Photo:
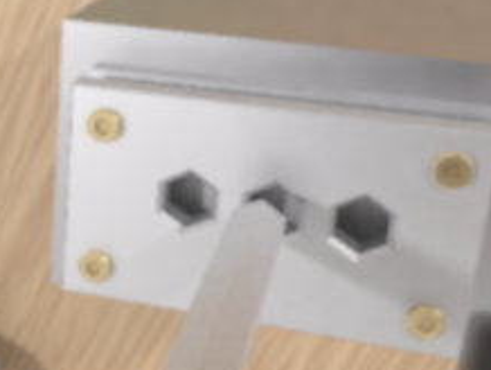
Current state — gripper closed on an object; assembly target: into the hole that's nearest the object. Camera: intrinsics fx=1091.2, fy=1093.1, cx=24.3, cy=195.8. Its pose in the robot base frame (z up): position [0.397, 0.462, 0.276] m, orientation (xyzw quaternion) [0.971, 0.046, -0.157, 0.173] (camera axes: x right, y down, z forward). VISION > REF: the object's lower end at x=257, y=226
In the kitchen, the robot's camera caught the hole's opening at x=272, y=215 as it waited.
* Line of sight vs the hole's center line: 21 degrees
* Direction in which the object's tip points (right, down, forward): [0.32, -0.34, 0.88]
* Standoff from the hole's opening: 7.8 mm
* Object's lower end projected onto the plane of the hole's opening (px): x=264, y=207
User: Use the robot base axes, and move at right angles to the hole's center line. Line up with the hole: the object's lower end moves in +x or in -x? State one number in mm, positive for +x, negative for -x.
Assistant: 1.2
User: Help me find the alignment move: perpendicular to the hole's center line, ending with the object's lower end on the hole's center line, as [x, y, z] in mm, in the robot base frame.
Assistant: [1.2, -1.0, 0.0]
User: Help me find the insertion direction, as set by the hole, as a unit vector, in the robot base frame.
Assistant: [0.00, 0.00, -1.00]
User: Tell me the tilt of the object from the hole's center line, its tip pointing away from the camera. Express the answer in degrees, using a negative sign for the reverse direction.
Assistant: -1
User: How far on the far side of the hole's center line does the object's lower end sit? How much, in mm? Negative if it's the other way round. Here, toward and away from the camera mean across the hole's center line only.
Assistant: -0.7
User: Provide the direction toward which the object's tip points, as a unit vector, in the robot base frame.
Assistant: [0.00, 0.02, -1.00]
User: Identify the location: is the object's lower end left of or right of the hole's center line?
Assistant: Left
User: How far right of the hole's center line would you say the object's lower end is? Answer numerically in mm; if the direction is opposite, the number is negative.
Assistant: -1.3
